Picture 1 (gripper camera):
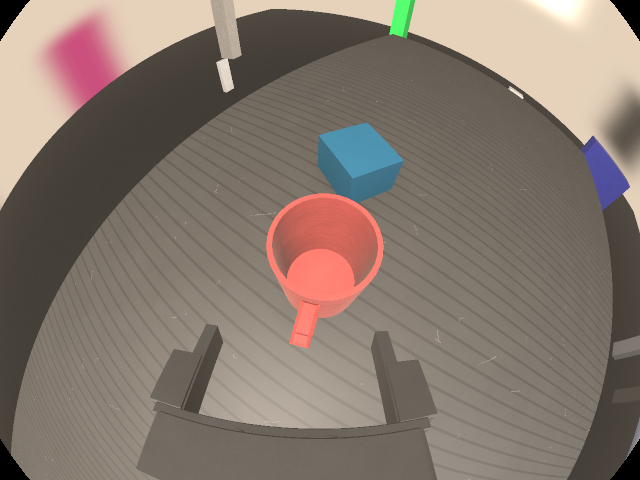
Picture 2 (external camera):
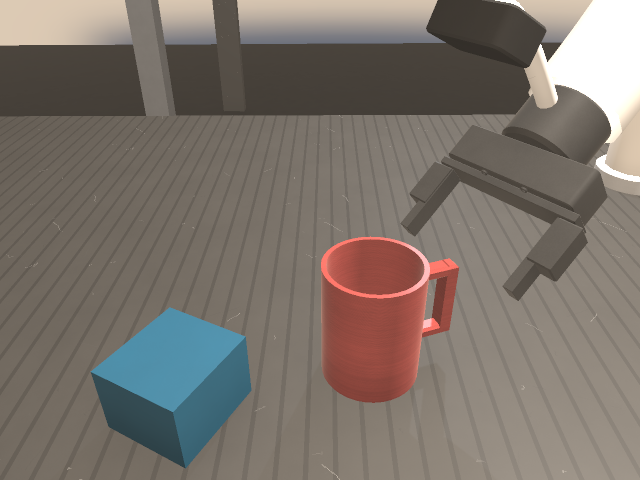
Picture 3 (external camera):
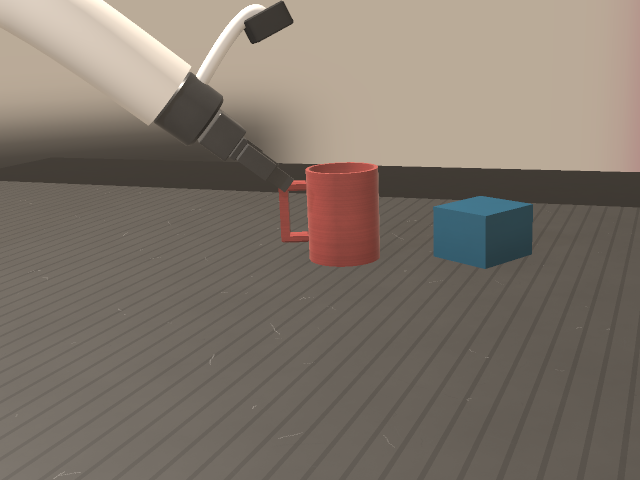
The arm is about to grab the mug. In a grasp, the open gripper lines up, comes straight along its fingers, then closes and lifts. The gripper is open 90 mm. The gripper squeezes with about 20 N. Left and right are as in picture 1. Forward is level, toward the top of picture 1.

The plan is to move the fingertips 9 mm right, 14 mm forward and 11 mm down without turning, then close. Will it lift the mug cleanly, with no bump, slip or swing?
Yes

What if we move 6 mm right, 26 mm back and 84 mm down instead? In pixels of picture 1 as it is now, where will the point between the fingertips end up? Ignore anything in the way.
(307, 369)

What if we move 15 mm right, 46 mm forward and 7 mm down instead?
(321, 268)

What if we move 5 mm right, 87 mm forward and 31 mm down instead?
(307, 229)

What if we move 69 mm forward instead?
(298, 231)
